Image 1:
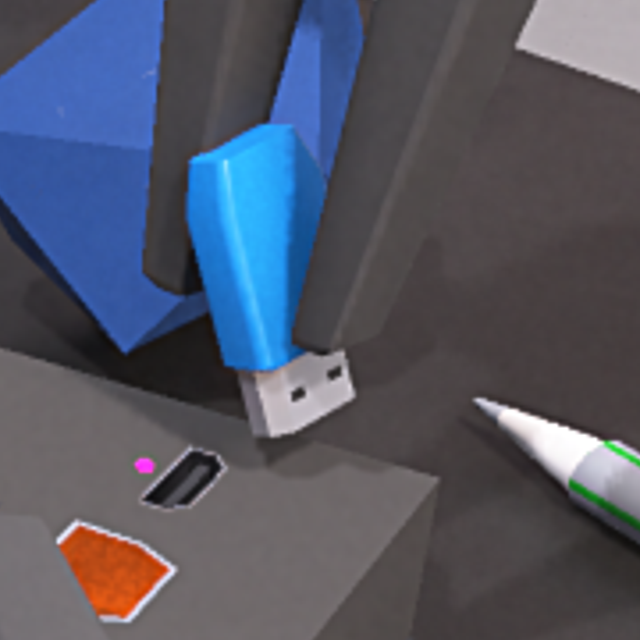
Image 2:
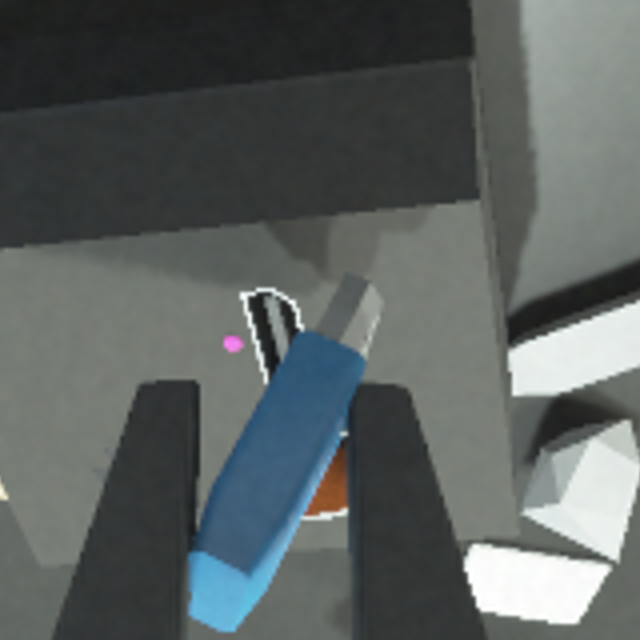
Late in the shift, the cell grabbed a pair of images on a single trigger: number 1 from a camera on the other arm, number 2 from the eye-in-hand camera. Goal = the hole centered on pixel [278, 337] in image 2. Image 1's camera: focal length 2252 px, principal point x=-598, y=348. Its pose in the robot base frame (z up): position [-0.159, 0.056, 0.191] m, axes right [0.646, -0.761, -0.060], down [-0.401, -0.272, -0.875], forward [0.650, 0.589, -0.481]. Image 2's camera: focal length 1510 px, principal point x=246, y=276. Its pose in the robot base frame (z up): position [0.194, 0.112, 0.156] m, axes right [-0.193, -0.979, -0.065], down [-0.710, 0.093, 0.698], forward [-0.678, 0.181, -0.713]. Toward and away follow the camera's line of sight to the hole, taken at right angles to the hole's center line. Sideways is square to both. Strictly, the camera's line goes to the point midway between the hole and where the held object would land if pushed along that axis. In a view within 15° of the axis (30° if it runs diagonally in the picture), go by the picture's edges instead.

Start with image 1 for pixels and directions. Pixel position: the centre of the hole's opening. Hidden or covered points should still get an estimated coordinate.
x=186, y=480
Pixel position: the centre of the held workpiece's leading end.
x=309, y=414
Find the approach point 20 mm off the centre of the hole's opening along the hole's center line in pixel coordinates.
x=205, y=335
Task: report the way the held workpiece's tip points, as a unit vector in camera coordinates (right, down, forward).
[0.32, 0.92, 0.24]
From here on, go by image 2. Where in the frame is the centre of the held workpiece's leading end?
x=354, y=320
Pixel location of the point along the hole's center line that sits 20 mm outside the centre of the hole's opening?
x=269, y=478
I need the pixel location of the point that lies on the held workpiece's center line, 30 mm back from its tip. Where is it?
x=233, y=552
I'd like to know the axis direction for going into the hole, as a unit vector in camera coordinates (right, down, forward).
[0.07, -0.70, 0.71]
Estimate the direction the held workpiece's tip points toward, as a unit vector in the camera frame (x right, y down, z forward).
[0.41, -0.68, 0.60]
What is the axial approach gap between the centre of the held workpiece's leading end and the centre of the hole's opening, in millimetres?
8 mm
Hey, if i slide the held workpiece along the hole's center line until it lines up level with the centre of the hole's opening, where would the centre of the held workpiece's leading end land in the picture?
x=355, y=266
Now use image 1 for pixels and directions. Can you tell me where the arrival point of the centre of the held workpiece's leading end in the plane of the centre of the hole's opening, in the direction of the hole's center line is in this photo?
x=300, y=471
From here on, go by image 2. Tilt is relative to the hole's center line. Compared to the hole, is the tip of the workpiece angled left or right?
Right.
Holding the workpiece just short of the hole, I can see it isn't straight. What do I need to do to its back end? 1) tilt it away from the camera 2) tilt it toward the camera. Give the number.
2
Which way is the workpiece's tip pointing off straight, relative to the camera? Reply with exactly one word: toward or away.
toward
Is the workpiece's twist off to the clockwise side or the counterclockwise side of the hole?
clockwise
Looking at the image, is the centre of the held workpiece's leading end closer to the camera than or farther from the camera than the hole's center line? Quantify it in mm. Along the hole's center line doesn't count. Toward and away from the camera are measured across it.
closer, 11 mm
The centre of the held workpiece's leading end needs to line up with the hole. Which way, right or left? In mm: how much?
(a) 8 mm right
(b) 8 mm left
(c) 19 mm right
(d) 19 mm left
b
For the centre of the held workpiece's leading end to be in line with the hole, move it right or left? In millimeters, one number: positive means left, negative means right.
8
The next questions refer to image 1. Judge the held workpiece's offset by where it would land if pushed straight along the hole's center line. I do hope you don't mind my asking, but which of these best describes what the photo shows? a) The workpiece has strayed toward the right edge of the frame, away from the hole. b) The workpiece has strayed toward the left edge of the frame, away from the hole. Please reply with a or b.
a
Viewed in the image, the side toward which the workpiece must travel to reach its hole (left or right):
Left
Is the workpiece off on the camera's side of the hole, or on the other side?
the other side
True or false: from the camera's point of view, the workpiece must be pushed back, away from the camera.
False
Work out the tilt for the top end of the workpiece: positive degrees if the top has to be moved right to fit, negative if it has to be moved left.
+20°
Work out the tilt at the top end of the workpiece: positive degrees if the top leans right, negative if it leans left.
-20°
